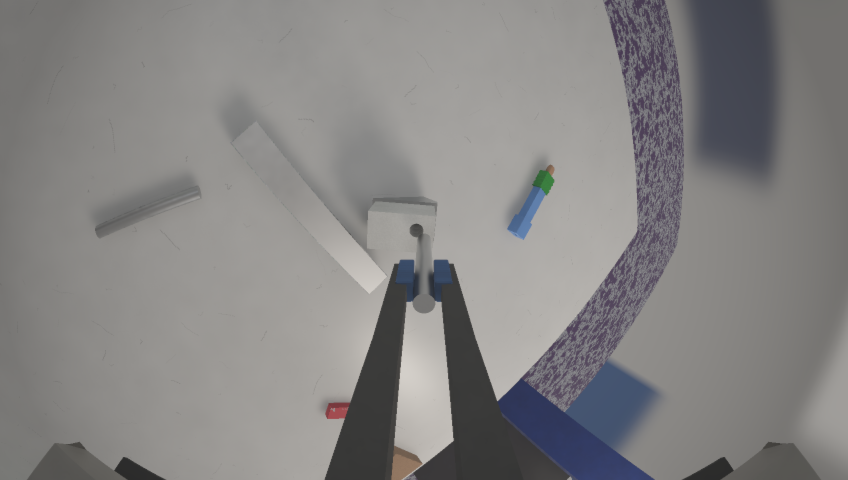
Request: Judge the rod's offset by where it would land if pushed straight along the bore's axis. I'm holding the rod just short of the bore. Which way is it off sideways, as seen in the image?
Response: Right.
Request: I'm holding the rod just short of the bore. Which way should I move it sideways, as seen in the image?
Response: Left.
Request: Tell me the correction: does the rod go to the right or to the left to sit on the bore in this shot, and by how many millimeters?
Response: To the left, 4.8 millimeters
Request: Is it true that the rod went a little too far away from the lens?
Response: Yes
